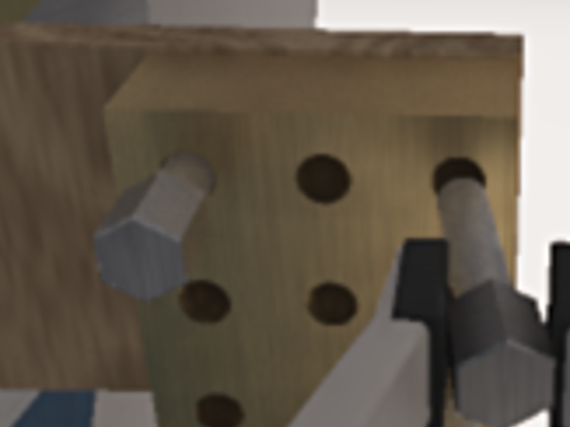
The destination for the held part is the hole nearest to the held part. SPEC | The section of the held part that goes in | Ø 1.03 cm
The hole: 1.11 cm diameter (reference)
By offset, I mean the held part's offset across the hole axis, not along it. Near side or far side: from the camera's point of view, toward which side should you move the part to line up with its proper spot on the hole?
Near side

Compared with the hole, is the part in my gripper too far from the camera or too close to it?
It's too far from the camera.

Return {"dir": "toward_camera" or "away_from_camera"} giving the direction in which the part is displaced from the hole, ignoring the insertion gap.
{"dir": "away_from_camera"}

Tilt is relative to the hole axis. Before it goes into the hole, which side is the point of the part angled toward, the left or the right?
It's angled toward the left.
